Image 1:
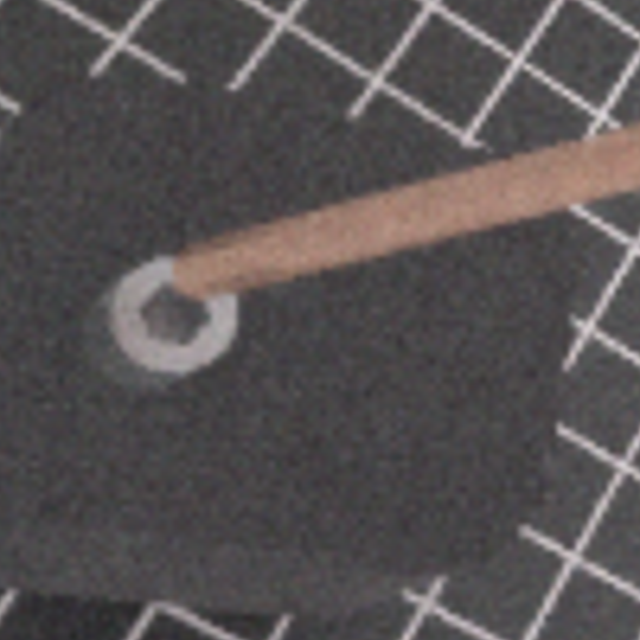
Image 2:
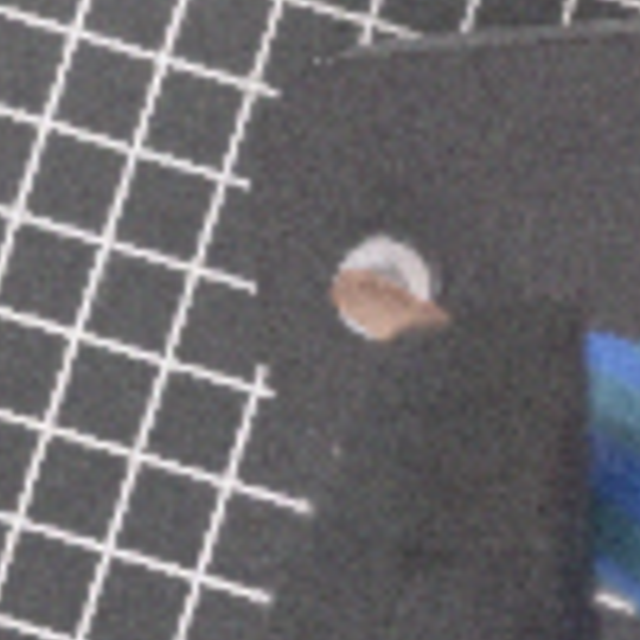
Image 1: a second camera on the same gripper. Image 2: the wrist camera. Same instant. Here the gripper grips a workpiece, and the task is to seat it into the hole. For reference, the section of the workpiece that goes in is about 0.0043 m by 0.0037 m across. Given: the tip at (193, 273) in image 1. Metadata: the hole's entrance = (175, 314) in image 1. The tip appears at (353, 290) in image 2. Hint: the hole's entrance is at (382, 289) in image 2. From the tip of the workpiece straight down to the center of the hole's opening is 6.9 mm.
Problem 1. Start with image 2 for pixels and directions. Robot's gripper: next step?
Tilt the workpiece's tail end 20 degrees to the left and 4 degrees toward the bottom of the picture, pivoting on its tip. Roll it 4 degrees anticlockwise, as seen from its tail end. Shift the workpiece 1 mm to the right and 1 mm toward the bottom of the picture. Then push it straight in.
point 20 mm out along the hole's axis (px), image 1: (277, 248)
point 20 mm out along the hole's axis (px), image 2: (341, 332)
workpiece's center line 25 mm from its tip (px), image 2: (408, 323)
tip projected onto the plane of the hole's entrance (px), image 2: (367, 277)
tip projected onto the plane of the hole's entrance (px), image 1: (160, 295)
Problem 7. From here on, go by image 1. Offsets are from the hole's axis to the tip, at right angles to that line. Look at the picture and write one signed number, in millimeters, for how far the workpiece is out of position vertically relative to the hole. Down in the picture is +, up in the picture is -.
-1 mm
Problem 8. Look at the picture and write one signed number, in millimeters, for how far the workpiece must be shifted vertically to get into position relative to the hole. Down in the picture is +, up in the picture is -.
+1 mm
